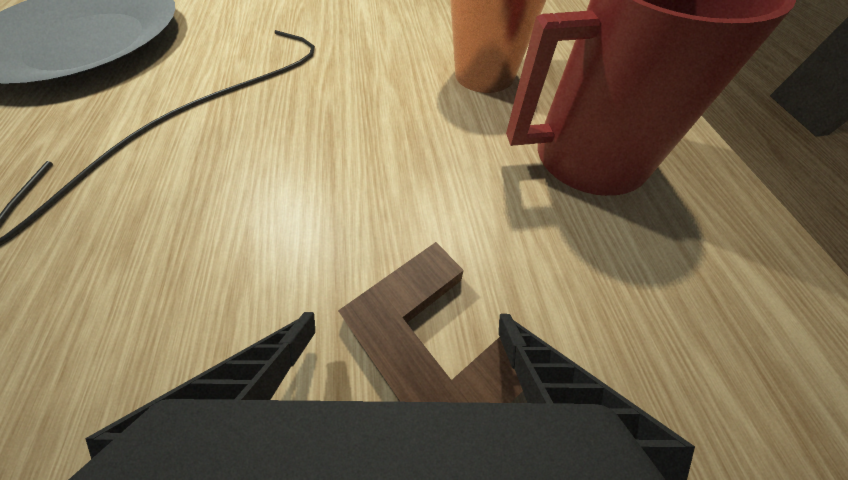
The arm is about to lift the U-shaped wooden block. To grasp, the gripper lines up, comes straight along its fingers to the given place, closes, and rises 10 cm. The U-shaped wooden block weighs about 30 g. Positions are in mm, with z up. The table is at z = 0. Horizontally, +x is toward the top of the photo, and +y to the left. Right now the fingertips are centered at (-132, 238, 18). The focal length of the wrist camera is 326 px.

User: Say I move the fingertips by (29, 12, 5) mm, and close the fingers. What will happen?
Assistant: The fingers miss it, and close on air.

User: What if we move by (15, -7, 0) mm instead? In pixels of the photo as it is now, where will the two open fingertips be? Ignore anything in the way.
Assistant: (335, 293) and (510, 295)

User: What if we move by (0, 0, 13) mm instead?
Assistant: (307, 313) and (504, 315)

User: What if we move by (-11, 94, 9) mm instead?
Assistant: (90, 342) and (288, 344)
